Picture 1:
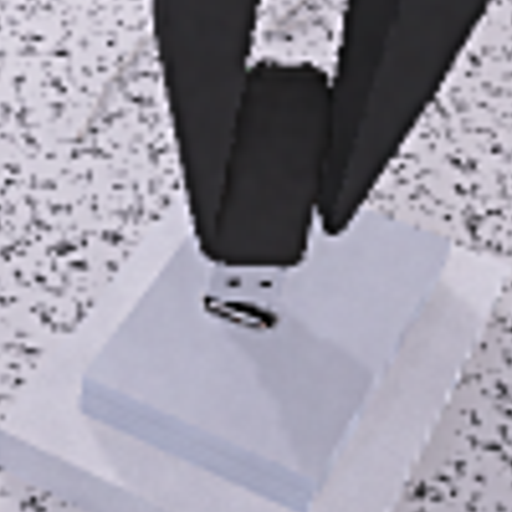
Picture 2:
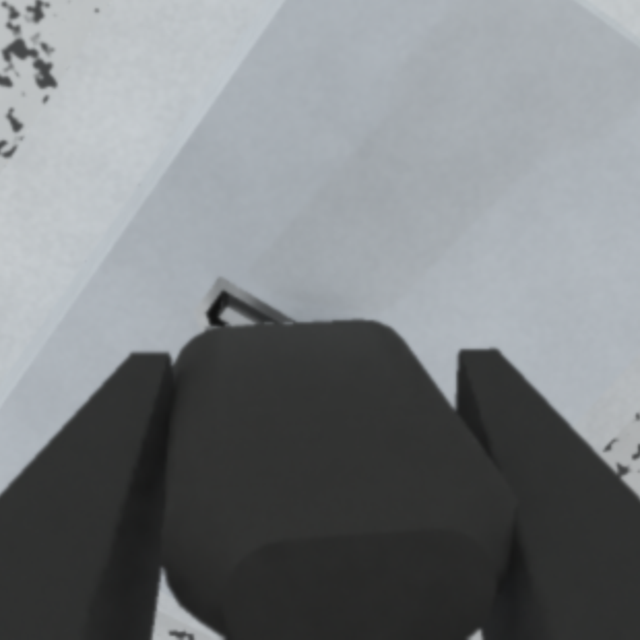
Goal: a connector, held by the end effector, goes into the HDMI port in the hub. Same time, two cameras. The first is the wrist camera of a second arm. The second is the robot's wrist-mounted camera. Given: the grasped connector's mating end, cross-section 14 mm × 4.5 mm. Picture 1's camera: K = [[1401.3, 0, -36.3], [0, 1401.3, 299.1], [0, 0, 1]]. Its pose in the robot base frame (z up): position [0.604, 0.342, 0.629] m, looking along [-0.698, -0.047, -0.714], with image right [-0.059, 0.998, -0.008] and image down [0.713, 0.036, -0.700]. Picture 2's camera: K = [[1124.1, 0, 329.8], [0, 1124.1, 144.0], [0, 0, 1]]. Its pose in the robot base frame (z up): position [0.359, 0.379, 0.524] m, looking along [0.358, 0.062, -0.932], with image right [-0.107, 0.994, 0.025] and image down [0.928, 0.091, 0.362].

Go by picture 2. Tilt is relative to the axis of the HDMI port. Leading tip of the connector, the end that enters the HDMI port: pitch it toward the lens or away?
Toward the lens

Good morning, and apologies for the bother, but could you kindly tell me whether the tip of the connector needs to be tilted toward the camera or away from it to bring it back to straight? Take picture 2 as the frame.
Toward

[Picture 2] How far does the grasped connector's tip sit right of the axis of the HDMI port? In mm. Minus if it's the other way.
1

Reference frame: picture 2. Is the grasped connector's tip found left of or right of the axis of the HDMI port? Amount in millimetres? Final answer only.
1 mm right

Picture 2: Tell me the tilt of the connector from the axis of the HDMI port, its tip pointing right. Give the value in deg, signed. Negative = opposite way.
-5

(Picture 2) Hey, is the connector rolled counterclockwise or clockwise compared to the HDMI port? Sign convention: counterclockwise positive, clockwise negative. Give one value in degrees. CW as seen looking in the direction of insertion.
35

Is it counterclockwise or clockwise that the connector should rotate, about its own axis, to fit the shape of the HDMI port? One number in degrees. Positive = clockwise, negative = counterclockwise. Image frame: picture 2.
35
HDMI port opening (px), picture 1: [237, 311]
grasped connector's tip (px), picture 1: [242, 297]
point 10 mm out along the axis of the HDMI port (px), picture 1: [244, 274]
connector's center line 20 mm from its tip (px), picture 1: [261, 203]
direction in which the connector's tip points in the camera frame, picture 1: [-0.08, 0.87, 0.49]
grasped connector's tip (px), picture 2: [284, 346]
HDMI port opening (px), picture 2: [273, 346]
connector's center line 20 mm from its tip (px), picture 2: [307, 420]
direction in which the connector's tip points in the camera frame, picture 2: [-0.12, -0.09, 0.99]
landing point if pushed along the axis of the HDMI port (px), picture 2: [284, 333]
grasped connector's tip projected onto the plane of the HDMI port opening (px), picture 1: [241, 305]

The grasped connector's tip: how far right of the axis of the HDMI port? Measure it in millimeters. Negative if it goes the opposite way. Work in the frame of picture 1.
0

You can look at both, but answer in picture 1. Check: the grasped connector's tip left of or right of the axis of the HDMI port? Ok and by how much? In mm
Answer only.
0 mm
